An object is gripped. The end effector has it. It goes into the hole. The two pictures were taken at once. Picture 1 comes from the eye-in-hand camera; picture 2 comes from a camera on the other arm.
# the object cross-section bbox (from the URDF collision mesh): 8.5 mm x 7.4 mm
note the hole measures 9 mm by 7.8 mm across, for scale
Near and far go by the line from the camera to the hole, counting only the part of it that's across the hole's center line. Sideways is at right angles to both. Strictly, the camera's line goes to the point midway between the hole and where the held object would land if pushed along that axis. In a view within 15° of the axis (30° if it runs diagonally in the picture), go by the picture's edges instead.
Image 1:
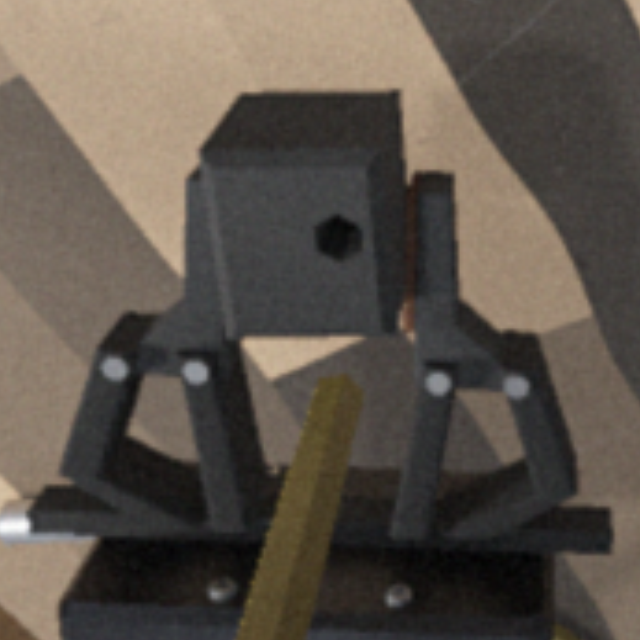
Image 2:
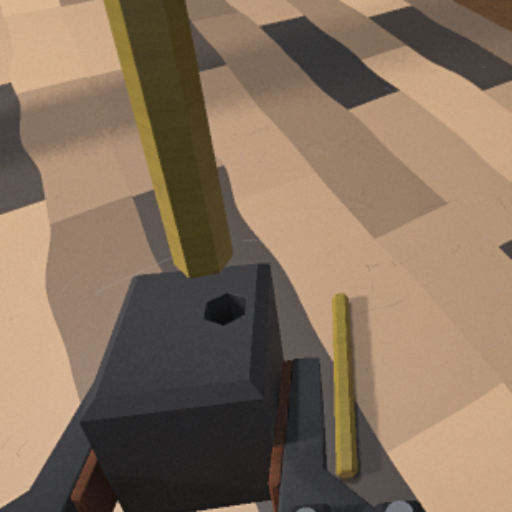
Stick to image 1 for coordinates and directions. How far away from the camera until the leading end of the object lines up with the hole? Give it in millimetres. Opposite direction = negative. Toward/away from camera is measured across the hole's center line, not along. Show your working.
Image 1: leading end at (339, 394), hole at (338, 238)
Image 2: leading end at (205, 262), hole at (225, 308)
Let g be the gap along the axis, d the offset away from image 1's camera, and s the offset to the right in image 1
s ≈ 7.4 mm
In image 1 it looks 22.7 mm out along the axis: 0.44 g + 0.9 d - 0.04 s = 22.7
In image 2 it looks 7.4 mm out along the axis: 0.73 g - 0.57 d - 0.38 s = 7.4
Solving: g = 24.6 mm, d = 13.5 mm
Final answer: -13.5
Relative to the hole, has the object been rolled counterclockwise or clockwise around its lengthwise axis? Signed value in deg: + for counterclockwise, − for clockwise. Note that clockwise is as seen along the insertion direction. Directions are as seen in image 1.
-21
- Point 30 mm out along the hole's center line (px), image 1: (308, 323)
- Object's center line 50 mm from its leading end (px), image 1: (276, 619)
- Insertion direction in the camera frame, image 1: [-0.04, -0.44, 0.90]
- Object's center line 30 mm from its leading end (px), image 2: (161, 71)
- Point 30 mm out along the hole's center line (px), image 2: (198, 180)
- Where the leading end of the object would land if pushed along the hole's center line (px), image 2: (229, 370)
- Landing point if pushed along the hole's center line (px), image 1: (359, 319)
